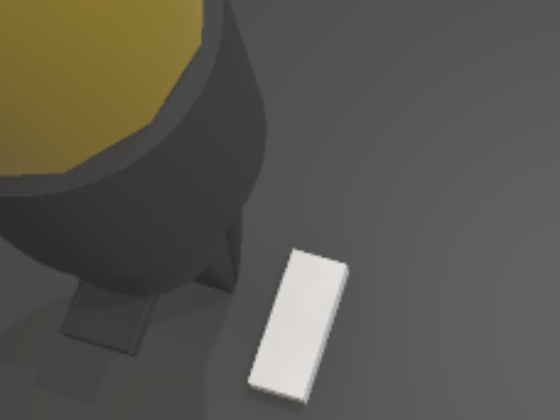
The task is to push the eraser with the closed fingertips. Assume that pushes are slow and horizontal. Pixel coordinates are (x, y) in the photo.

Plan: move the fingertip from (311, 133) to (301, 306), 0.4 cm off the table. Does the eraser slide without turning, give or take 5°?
Yes.

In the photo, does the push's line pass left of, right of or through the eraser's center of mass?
Through it

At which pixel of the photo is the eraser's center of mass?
(299, 326)

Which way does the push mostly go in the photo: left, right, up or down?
down
